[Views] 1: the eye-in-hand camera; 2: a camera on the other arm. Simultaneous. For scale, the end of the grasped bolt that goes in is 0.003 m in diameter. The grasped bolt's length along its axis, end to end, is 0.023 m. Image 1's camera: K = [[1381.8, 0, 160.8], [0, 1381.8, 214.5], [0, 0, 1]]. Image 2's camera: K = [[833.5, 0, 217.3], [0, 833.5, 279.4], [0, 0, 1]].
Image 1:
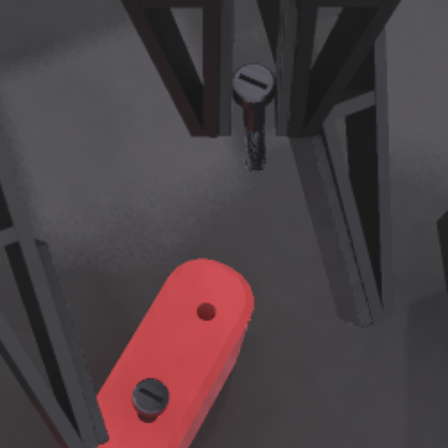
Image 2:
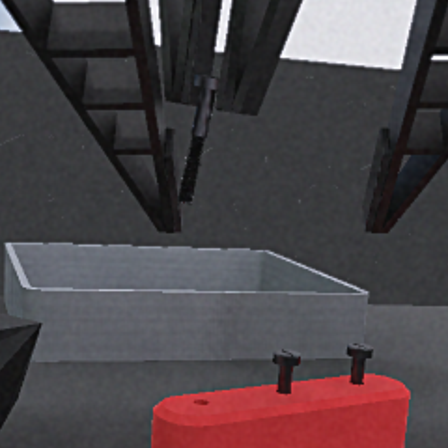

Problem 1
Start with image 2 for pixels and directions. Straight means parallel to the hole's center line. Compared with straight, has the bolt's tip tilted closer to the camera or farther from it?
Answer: Farther from the camera.
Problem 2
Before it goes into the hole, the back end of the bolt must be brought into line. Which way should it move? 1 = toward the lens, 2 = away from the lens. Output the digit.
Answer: 2
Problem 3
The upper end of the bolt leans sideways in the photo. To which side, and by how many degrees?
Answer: Right, 8°
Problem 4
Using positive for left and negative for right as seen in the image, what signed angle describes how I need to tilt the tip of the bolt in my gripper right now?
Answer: -8°
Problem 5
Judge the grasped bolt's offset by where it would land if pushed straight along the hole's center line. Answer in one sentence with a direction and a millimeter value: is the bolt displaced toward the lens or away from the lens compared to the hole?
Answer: It is displaced 3.7 mm toward the lens.
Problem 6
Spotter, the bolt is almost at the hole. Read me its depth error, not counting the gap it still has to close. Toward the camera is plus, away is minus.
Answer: +3.7 mm
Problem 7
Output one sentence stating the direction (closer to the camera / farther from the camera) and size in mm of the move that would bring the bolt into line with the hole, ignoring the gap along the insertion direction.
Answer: Move it 3.7 mm farther from the camera.
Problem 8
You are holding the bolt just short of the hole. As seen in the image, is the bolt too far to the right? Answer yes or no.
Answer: No
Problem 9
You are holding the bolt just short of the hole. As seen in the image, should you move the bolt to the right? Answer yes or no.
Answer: Yes
